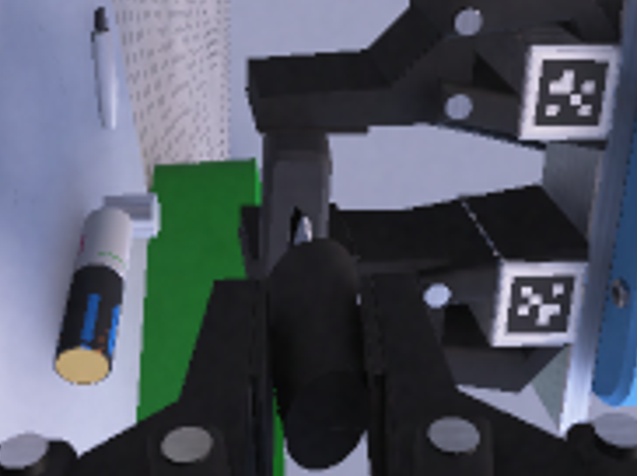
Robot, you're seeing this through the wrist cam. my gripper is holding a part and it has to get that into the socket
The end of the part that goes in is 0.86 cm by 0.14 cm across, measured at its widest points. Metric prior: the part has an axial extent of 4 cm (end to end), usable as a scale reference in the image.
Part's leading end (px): [299, 238]
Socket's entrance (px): [297, 234]
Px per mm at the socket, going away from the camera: 5.4
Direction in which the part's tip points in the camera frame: [-0.07, -0.28, 0.96]
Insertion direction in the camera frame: [-0.03, -0.27, 0.96]
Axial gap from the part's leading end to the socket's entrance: 12.6 mm
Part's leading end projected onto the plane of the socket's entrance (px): [296, 199]
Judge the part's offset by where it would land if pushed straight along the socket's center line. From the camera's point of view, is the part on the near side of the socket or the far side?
The near side.
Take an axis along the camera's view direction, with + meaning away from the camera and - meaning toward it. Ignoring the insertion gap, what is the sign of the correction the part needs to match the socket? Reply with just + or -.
+
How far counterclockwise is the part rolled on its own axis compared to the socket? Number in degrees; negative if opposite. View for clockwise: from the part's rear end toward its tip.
-13
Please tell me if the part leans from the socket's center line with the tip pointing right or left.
Left
